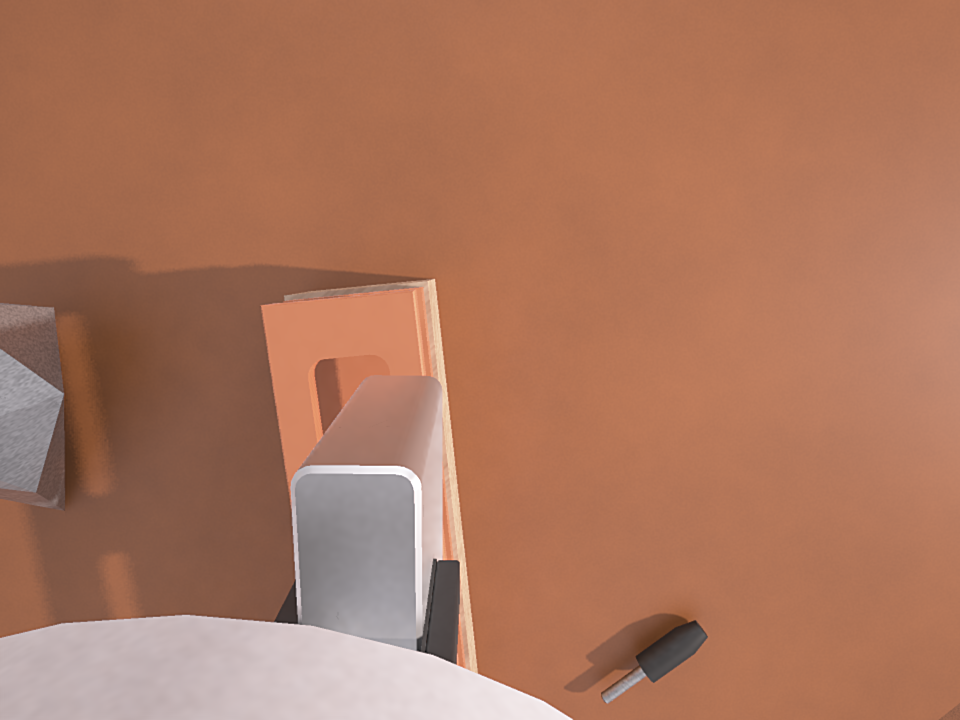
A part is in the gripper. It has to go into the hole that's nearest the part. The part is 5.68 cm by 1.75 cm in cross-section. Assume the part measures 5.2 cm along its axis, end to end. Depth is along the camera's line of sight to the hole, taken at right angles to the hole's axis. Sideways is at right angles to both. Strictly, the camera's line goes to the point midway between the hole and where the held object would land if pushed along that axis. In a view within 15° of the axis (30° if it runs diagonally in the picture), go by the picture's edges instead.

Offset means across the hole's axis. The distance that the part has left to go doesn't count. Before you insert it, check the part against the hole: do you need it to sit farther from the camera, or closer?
Farther
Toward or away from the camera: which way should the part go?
Away from the camera
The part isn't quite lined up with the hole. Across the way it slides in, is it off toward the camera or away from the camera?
toward
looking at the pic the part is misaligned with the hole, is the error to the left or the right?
to the right
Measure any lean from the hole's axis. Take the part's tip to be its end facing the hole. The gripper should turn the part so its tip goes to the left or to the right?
So the tip goes to the right.
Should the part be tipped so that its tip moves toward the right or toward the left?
Its tip should move toward the right.
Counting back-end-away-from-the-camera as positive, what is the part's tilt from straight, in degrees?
3 degrees
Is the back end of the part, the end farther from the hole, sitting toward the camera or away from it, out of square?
Away from it
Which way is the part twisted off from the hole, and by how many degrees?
Clockwise, 6°
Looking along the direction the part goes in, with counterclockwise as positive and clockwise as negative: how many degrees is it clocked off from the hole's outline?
-6°
